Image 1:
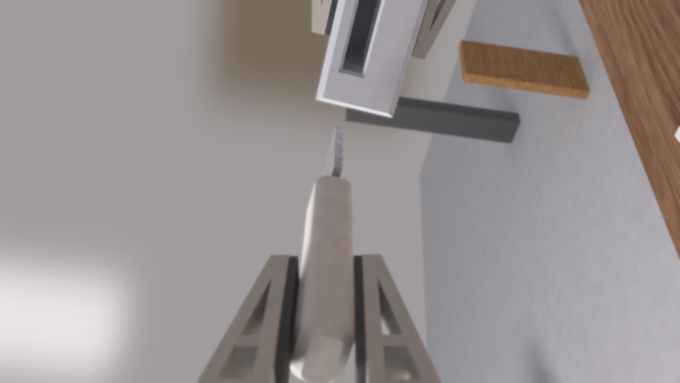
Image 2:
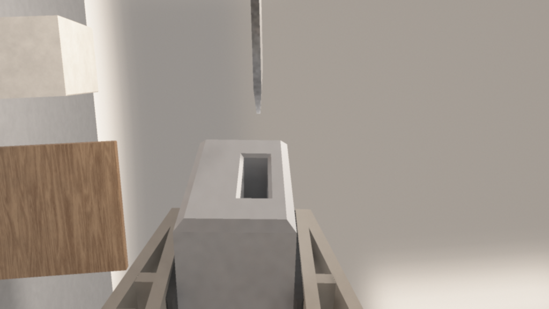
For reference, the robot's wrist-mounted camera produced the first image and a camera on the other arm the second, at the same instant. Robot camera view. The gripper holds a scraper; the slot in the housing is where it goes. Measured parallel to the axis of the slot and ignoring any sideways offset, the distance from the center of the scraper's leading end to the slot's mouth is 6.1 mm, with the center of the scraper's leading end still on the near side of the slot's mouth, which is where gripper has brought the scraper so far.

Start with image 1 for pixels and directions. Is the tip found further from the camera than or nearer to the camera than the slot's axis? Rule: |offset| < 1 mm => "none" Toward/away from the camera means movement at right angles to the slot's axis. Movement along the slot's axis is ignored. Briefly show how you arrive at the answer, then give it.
Image 1: tip at (332, 146), slot at (361, 36)
Image 2: tip at (259, 104), slot at (255, 173)
Let g be the gap along the axis, d the offset away from image 1's camera, and s the offset to the right in image 1
s ≈ -4.3 mm
In image 1 it looks 32.3 mm out along the axis: 0.31 g + 0.95 d + 0.04 s = 32.3
In image 2 it looks 19.7 mm out along the axis: 0.9 g + 0.43 d - 0.04 s = 19.7
Solving: g = 6.4 mm, d = 32.1 mm
Final answer: Further
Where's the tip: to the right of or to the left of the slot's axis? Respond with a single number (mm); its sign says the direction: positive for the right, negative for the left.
-4.3
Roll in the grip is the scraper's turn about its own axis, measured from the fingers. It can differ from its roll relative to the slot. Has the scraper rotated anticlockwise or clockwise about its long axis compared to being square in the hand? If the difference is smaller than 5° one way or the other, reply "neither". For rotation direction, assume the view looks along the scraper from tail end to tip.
Clockwise
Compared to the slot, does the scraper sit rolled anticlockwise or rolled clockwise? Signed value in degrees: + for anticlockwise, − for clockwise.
-1
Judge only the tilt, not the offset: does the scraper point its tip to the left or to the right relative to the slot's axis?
Left
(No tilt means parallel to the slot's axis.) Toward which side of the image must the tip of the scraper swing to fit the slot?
Right
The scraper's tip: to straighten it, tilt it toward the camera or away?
Toward, by 4°.
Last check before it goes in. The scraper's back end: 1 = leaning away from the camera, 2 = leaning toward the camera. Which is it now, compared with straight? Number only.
2
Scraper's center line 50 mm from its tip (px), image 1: (327, 236)
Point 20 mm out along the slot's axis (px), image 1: (358, 61)
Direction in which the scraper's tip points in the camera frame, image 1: [0.01, -0.47, 0.88]
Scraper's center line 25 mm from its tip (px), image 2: (256, 16)
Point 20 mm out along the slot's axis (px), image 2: (255, 89)
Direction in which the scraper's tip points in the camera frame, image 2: [0.01, 0.88, 0.47]
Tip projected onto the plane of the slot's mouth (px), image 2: (258, 124)
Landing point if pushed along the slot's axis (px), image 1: (333, 136)
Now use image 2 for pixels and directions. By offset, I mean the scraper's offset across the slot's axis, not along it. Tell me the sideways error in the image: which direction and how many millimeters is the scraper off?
Right, 0.9 mm
